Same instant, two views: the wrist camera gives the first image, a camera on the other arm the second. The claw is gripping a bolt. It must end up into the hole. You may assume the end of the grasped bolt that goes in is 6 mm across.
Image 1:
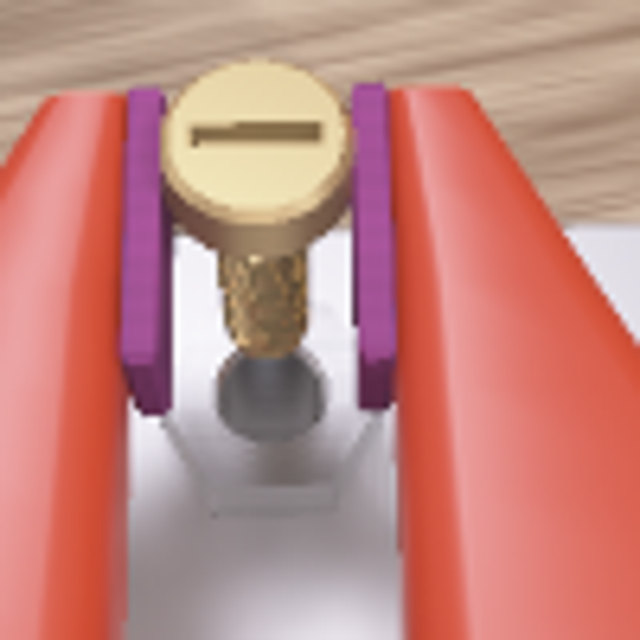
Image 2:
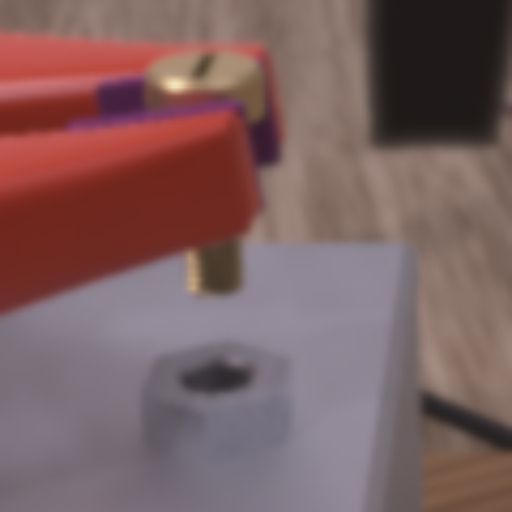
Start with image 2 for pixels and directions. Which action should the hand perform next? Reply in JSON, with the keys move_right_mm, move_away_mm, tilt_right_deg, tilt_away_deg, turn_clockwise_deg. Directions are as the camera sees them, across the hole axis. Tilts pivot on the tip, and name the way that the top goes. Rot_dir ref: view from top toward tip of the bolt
{"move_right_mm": -0.4, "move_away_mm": 0.1, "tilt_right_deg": 0, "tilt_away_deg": 0, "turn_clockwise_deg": 0}
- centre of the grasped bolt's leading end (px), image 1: [267, 321]
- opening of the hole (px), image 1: [271, 390]
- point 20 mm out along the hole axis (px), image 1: [262, 250]
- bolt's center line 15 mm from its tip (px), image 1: [260, 205]
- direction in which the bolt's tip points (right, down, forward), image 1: [0.01, 0.61, 0.80]
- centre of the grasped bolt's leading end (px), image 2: [215, 286]
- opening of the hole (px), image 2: [217, 374]
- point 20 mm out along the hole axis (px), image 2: [205, 189]
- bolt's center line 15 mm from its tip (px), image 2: [207, 144]
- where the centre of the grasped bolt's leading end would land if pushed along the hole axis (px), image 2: [220, 374]
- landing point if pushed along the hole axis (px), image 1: [271, 385]
